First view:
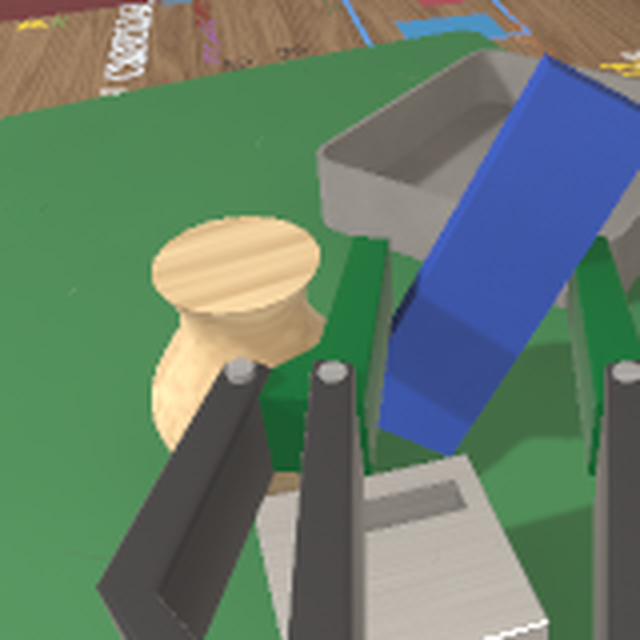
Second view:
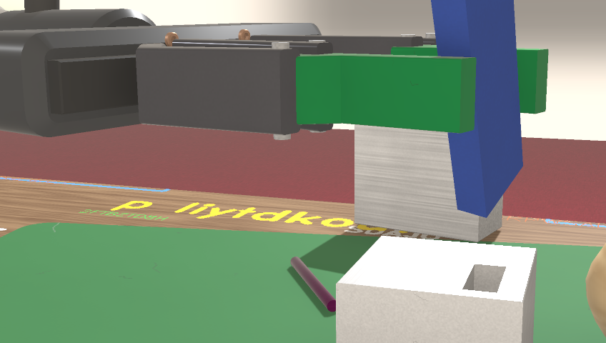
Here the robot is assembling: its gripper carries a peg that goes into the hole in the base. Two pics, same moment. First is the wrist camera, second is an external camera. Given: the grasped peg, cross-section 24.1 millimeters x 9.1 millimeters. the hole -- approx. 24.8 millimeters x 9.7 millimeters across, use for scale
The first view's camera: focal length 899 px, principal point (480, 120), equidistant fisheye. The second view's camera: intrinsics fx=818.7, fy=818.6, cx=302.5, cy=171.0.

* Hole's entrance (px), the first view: (409, 506)
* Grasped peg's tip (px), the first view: (399, 423)
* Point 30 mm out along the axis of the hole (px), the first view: (402, 415)
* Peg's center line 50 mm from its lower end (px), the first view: (516, 236)
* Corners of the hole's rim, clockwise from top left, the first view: (353, 502), (454, 479), (467, 508), (363, 533)
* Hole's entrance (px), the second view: (485, 277)
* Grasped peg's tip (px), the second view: (490, 187)
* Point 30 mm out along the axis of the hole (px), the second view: (488, 178)
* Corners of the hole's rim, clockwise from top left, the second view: (474, 263), (506, 266), (497, 292), (462, 289)
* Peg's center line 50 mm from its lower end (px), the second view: (477, 38)
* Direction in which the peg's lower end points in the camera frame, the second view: [0.21, 0.76, 0.61]
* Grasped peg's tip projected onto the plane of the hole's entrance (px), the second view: (487, 277)
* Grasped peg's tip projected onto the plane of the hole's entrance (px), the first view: (406, 504)
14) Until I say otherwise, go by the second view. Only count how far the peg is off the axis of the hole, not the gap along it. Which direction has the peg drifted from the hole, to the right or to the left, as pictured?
It has drifted to the right.
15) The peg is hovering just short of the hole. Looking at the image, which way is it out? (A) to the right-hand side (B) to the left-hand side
A
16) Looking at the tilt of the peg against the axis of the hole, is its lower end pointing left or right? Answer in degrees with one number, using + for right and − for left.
5
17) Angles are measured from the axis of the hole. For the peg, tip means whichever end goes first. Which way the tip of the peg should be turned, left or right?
It should be turned to the left.
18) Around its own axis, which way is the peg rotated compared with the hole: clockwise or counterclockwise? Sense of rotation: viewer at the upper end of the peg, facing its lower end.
Clockwise
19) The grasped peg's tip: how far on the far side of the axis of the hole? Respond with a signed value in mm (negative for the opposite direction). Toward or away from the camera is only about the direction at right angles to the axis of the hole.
0.5
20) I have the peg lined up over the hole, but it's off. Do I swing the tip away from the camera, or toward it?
Toward the camera.
